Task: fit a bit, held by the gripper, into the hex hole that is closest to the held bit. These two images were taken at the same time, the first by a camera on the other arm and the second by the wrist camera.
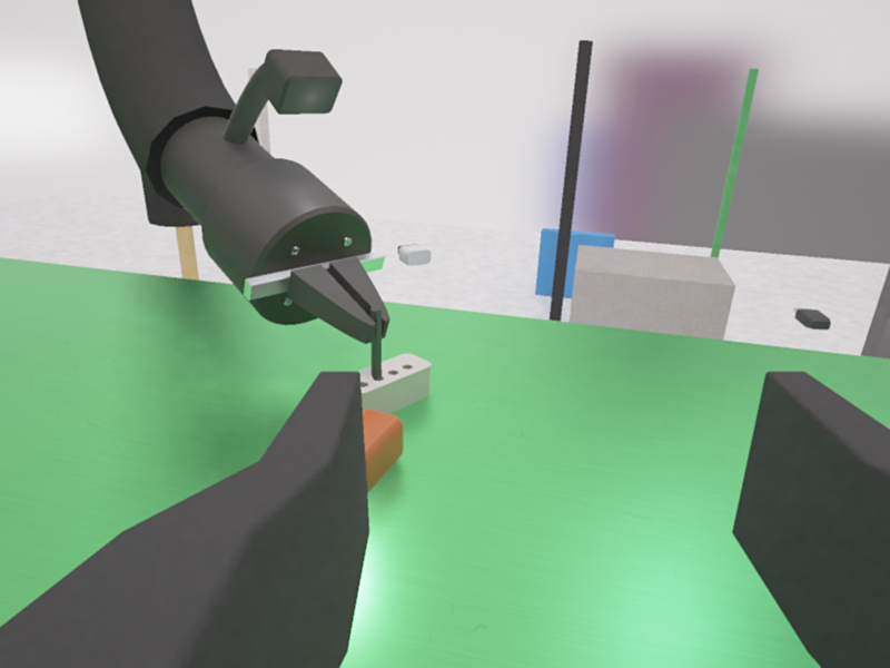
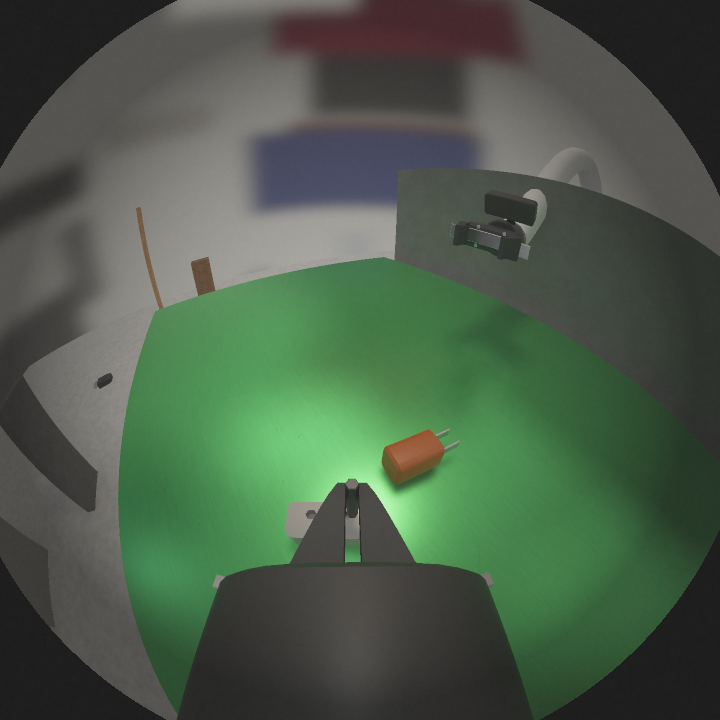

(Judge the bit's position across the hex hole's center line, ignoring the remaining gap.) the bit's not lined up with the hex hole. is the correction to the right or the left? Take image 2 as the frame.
to the left
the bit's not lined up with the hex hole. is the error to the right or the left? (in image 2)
to the right
